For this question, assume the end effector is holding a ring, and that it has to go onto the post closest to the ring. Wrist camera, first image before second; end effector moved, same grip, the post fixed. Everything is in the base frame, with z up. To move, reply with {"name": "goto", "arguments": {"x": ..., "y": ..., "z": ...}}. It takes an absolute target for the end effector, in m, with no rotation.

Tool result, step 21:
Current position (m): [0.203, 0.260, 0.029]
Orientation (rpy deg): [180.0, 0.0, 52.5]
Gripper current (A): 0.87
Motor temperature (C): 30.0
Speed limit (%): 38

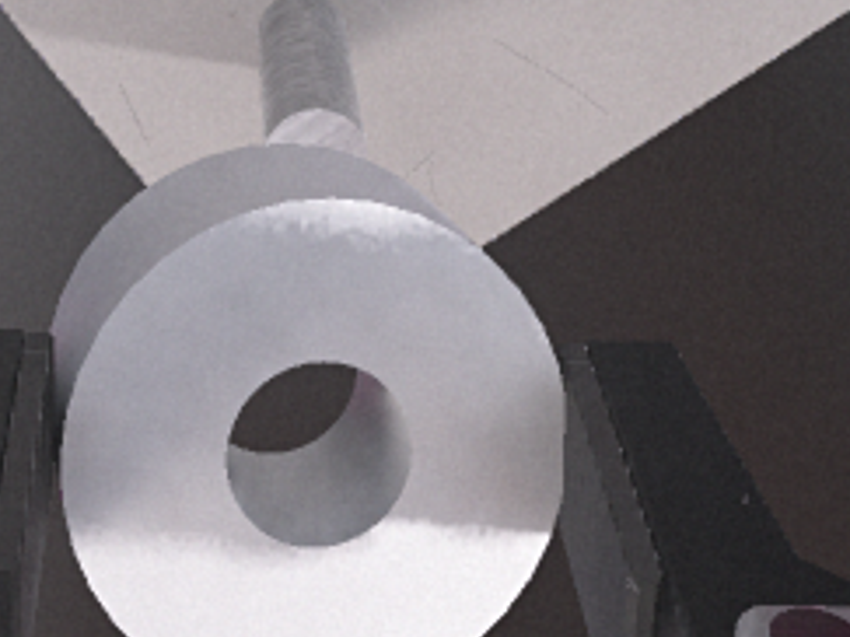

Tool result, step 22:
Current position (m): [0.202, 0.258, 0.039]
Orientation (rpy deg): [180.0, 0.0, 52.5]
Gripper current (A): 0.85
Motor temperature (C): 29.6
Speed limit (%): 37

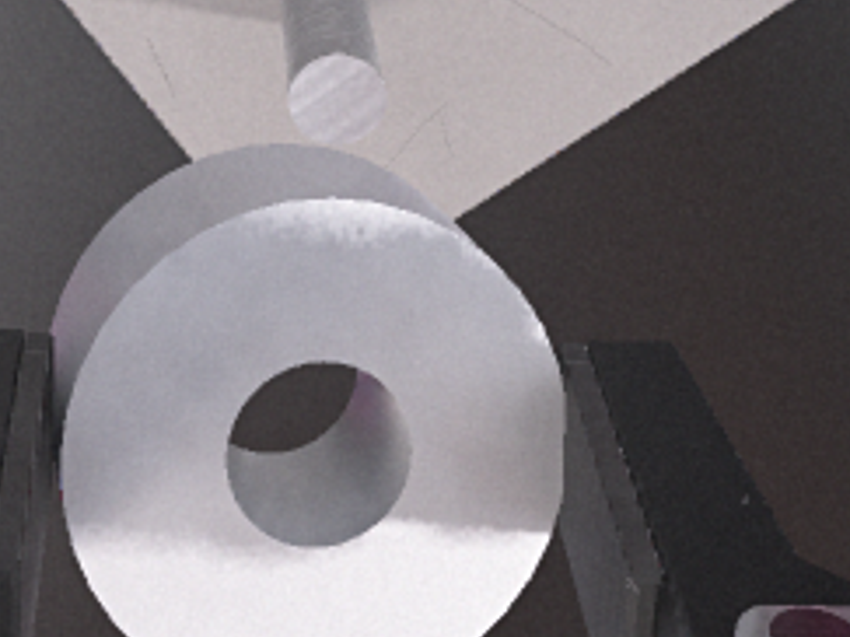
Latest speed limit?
37%
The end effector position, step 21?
[0.203, 0.260, 0.029]
